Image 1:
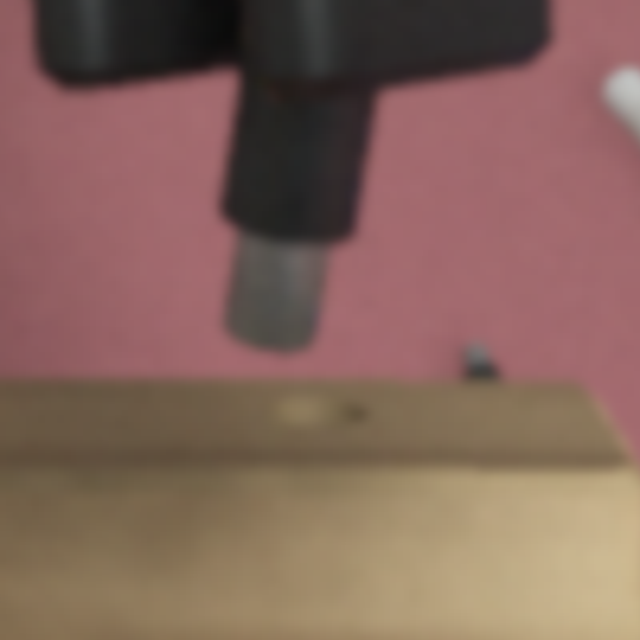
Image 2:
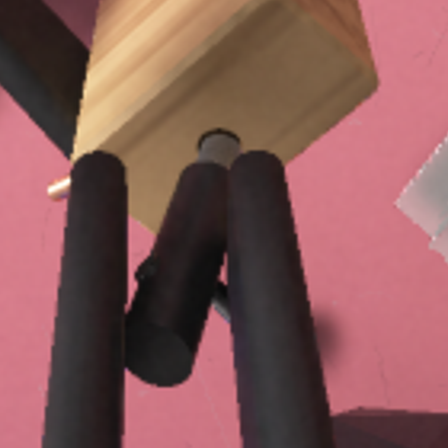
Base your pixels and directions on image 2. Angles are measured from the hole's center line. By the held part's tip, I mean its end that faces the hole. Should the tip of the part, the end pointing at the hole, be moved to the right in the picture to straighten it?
No
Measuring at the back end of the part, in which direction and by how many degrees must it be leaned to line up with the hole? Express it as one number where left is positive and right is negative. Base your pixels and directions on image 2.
-14°
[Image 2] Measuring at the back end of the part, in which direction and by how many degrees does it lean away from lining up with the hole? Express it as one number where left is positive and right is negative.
+14°
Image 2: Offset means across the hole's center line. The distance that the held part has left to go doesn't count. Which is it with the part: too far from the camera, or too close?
Too close to the camera, 2.8 mm.
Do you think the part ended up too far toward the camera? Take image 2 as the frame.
Yes
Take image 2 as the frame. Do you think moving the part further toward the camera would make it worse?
Yes
